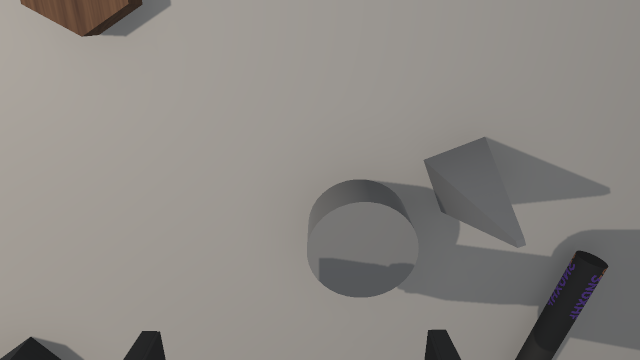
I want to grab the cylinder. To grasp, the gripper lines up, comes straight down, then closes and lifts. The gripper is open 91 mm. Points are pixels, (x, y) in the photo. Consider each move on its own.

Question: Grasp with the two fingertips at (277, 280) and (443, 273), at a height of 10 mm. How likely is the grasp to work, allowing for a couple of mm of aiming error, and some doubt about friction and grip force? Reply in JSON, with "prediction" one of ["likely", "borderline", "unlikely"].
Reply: {"prediction": "borderline"}

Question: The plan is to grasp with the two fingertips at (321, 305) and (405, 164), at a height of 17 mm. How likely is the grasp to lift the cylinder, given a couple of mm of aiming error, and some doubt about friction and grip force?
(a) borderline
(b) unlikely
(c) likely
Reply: c

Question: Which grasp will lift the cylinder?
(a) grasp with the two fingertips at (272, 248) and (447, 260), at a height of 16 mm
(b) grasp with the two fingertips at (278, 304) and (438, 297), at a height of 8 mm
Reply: (a)

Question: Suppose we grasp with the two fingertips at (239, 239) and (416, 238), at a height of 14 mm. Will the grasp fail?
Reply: No.

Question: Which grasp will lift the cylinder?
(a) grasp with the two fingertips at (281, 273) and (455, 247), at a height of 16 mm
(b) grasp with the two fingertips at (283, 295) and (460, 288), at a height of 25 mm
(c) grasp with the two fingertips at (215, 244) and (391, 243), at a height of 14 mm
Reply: (a)
